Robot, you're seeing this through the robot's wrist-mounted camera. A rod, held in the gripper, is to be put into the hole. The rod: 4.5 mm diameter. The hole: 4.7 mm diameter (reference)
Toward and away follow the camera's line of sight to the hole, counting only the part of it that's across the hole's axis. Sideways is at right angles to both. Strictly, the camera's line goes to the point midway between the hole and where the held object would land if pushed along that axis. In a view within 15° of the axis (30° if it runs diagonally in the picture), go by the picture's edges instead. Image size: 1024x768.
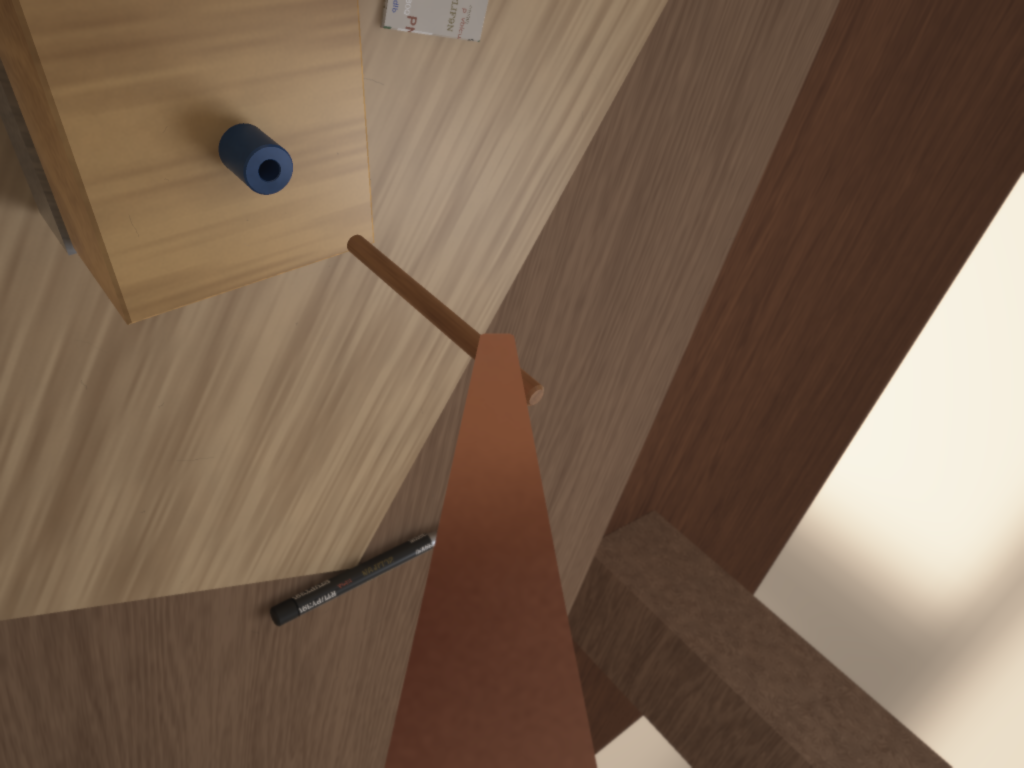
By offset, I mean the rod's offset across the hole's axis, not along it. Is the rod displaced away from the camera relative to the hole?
Yes

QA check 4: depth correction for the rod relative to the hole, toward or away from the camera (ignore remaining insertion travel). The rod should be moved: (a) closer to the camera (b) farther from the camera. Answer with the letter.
a

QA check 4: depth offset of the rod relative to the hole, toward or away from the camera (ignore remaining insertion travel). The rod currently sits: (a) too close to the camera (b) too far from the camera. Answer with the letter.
b
